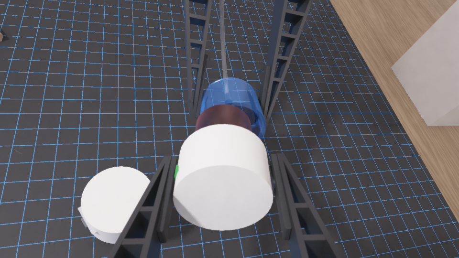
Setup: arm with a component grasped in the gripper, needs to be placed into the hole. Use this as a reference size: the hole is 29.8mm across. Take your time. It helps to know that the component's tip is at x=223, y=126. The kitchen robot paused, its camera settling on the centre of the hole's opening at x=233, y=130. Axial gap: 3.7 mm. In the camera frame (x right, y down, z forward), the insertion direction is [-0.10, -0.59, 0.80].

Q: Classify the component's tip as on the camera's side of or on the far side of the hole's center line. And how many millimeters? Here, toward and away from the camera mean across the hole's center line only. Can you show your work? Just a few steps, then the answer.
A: Tip at x=223, y=126, hole at x=233, y=130
Gap along the axis ≈ 3.7 mm
Pushed straight in, it lands at x=222, y=122
Its miss has a component of 9.9 px towards the camera
Scale that way ≈ 1.51 px/mm
Offset = 9.9 / 1.51 = 6.6 mm
Answer: 6.6 mm to the camera's side

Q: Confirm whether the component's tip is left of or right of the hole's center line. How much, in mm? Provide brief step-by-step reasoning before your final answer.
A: Tip at x=223, y=126, hole at x=233, y=130
Gap along the axis ≈ 3.7 mm
Pushed straight in, it lands at x=222, y=122
Its miss has a component of 9.3 px left
Scale that way ≈ 1.88 px/mm
Offset = 9.3 / 1.88 = 4.9 mm
Answer: 4.9 mm left

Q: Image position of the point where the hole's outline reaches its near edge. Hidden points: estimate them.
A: x=230, y=107

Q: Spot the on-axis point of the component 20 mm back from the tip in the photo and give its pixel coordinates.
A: x=223, y=152

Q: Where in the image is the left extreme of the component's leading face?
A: x=197, y=129

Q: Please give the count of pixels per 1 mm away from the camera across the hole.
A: 1.5

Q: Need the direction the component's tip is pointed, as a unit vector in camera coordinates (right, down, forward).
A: [-0.01, -0.60, 0.80]

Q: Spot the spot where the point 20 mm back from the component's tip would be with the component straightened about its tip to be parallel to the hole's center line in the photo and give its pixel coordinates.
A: x=227, y=151

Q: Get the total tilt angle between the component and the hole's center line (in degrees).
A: 5
